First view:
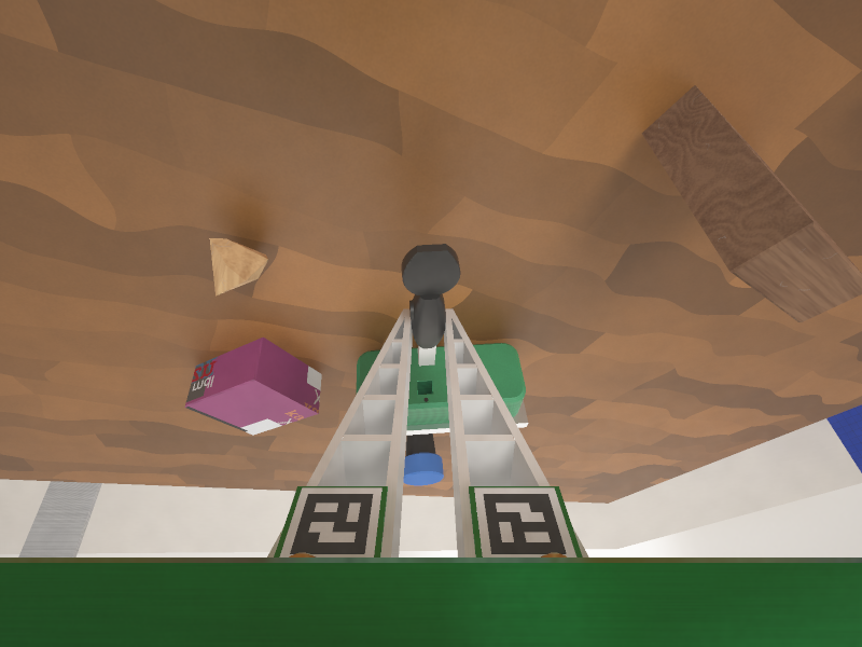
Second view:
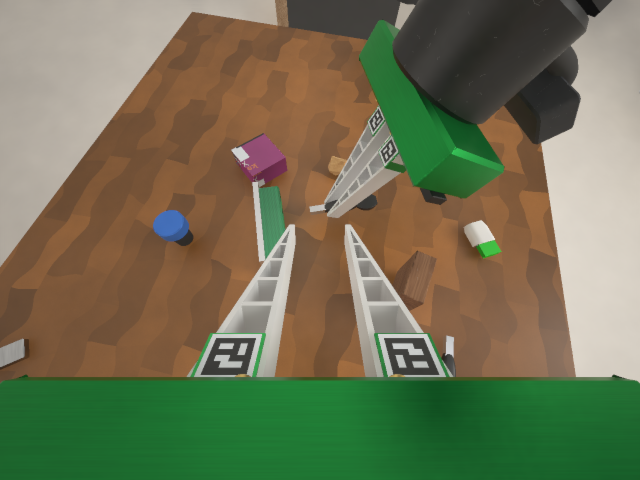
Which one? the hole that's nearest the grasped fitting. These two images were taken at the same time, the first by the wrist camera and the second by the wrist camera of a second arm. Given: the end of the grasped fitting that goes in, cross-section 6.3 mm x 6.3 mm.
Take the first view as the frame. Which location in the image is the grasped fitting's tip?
(426, 358)

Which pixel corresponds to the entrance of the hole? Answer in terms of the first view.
(425, 387)

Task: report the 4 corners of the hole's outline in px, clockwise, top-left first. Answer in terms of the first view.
(417, 381), (431, 380), (433, 393), (418, 394)

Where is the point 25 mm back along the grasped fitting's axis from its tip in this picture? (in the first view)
(427, 326)

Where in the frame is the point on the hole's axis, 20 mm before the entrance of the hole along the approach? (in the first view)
(424, 364)

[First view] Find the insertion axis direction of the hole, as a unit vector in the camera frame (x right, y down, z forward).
[0.00, 0.58, 0.82]

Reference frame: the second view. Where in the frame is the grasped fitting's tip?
(310, 210)

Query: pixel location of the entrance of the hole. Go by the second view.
(282, 215)

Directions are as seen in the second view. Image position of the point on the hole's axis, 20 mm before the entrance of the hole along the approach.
(302, 212)

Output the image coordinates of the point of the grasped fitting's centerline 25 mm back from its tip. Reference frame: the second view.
(335, 206)

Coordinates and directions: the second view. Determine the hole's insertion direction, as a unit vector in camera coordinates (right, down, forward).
[-0.99, 0.15, -0.09]

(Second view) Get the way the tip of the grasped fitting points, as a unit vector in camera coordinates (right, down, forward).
[-0.99, 0.16, 0.00]

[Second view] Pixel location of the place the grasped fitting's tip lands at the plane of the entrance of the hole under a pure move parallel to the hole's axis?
(282, 214)

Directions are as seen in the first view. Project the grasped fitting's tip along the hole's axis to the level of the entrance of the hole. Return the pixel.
(426, 390)

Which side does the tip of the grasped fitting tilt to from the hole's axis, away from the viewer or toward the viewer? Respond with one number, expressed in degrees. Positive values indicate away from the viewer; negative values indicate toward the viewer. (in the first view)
+5

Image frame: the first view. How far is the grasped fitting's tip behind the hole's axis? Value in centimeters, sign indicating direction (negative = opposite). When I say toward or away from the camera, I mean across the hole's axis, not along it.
-0.2

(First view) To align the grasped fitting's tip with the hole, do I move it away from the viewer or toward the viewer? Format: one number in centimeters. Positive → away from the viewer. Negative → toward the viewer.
+0.2

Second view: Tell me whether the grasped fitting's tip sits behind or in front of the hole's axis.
In front

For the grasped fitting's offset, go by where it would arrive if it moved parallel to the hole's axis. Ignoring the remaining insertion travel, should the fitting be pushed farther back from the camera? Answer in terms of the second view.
Yes.

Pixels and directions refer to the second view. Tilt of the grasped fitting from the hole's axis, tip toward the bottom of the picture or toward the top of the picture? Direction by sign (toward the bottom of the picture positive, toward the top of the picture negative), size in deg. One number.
+1
